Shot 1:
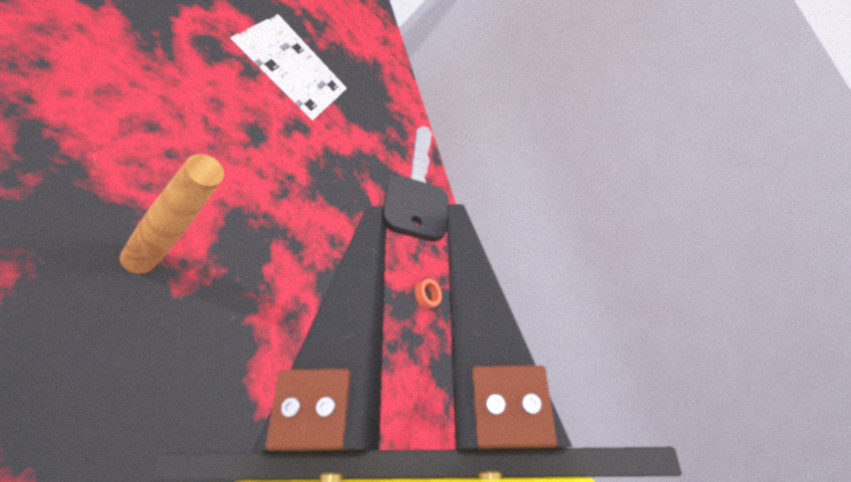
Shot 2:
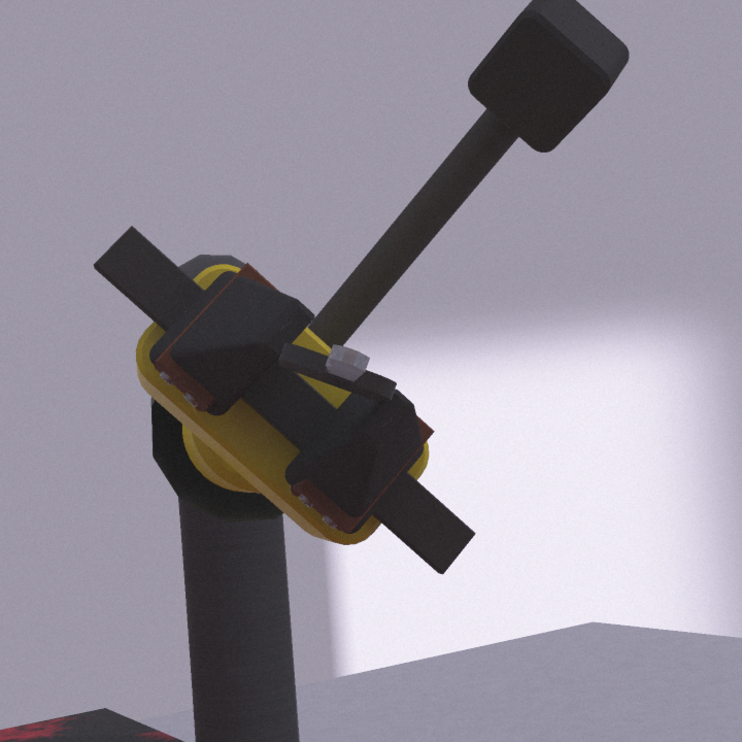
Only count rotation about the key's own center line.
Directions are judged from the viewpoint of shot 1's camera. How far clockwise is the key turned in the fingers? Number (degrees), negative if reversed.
22
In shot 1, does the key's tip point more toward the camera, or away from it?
Away
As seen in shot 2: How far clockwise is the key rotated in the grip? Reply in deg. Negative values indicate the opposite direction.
-22
